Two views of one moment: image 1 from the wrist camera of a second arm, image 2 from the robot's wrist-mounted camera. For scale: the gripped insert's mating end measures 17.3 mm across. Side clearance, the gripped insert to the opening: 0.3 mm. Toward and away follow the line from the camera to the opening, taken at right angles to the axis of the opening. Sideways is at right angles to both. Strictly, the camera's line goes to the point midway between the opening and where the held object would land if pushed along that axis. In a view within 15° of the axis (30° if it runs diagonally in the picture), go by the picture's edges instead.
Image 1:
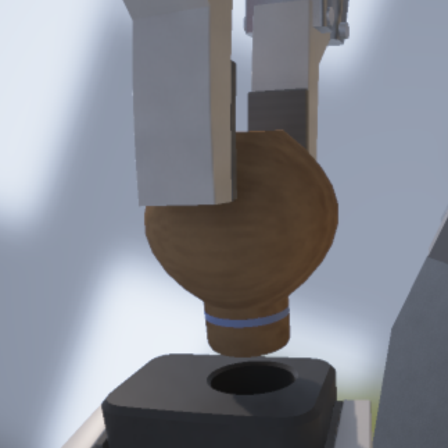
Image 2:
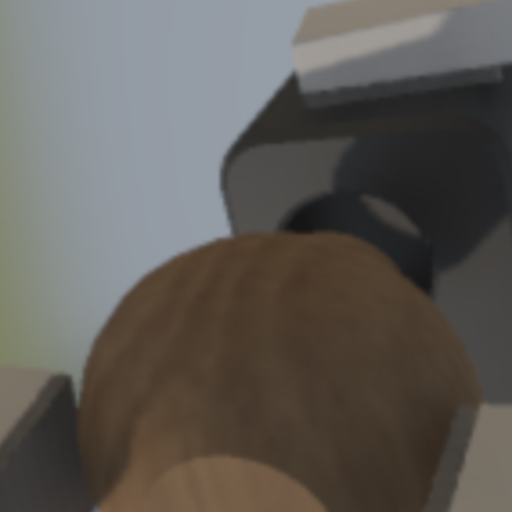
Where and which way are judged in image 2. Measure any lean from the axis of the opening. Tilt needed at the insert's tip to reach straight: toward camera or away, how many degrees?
Toward, 3°

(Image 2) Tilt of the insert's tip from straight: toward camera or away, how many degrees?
Away, 3°

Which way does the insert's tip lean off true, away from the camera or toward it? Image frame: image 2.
Away

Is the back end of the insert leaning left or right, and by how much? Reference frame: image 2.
Right, 3°
